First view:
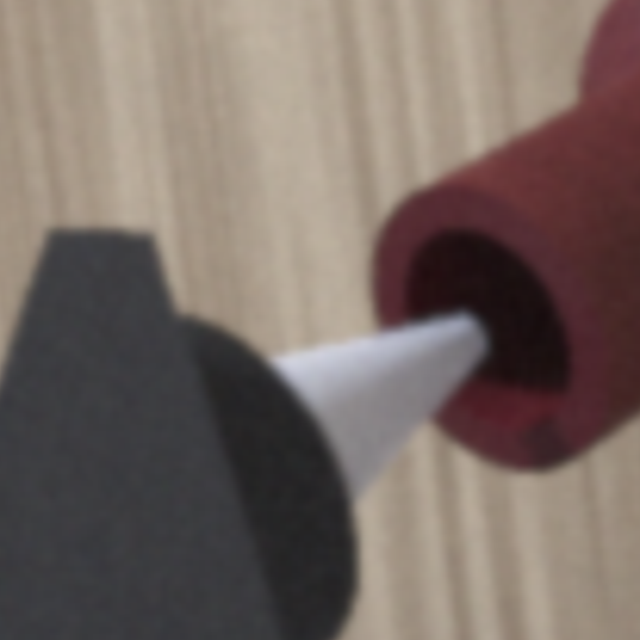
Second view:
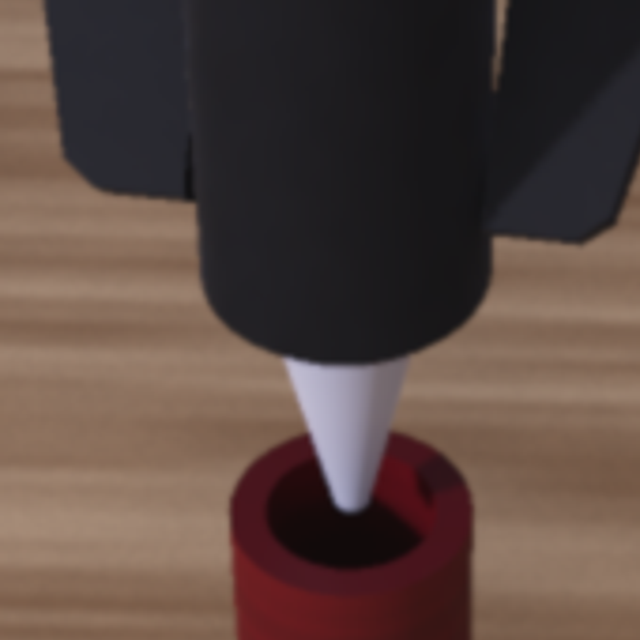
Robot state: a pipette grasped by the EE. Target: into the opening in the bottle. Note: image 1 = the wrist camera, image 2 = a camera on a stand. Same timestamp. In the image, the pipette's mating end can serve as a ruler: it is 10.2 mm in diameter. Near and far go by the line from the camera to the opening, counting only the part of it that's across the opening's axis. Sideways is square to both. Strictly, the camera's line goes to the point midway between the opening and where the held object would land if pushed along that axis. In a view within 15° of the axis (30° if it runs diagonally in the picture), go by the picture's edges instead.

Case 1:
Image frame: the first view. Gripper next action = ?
It's lined up and straight, so guide it straight in.
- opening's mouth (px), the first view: (485, 328)
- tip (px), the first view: (468, 337)
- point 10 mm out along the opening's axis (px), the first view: (356, 406)
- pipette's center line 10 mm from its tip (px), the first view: (339, 416)
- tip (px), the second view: (352, 499)
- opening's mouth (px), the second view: (351, 509)
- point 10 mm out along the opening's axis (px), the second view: (347, 388)
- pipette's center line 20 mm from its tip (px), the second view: (345, 247)
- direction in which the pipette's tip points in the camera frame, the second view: [0.02, 0.64, 0.77]
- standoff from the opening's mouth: 1.1 mm
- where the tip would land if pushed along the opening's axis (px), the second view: (352, 512)
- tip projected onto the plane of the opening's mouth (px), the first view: (482, 329)
